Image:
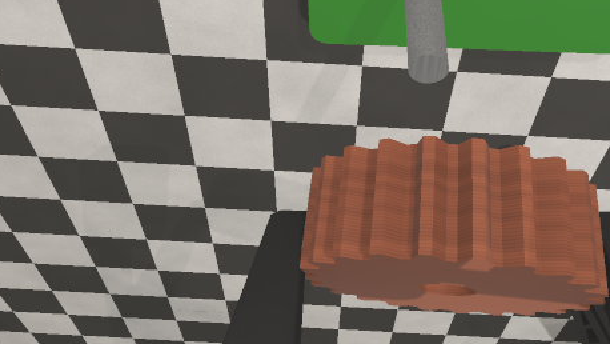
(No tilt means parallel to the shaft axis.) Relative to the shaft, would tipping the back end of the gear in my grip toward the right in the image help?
Yes
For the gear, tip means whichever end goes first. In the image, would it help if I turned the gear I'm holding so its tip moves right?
No
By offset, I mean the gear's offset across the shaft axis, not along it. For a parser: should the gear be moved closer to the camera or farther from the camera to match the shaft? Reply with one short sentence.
It should be moved farther from the camera.
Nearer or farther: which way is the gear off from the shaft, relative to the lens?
Nearer
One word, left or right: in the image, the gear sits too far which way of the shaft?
right
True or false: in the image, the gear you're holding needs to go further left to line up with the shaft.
True
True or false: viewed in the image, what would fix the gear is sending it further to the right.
False
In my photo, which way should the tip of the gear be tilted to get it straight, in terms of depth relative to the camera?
Away from the camera
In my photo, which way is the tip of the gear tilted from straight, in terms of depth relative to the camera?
Toward the camera
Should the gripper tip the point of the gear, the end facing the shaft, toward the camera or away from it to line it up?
Away from it
